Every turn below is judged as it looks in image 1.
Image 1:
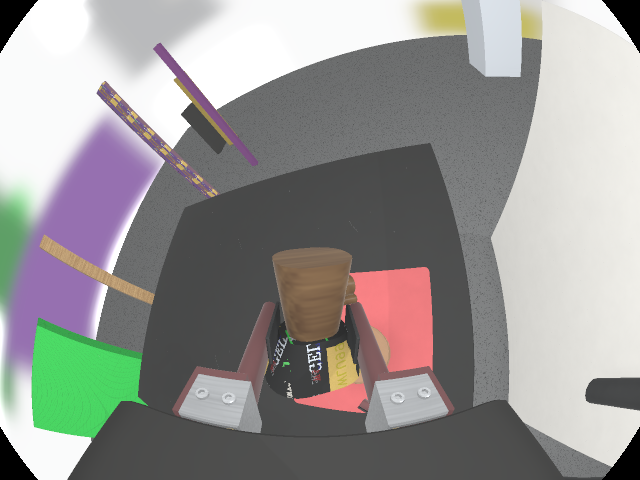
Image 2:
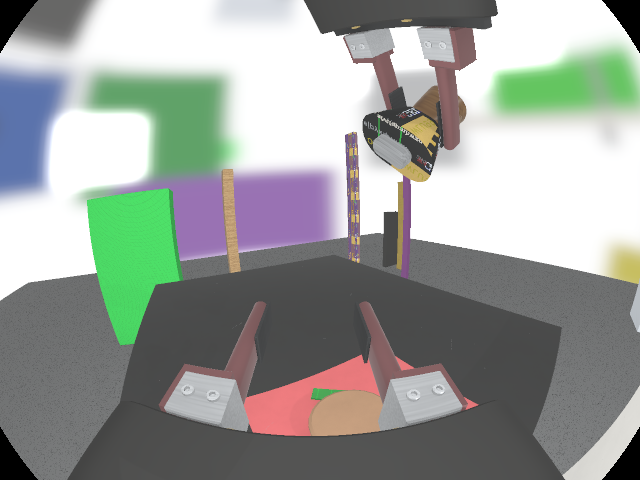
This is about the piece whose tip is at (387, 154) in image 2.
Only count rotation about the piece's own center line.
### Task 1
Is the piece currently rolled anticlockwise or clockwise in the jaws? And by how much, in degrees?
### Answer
19.4° anticlockwise

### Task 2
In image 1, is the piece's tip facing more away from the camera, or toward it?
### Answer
Away
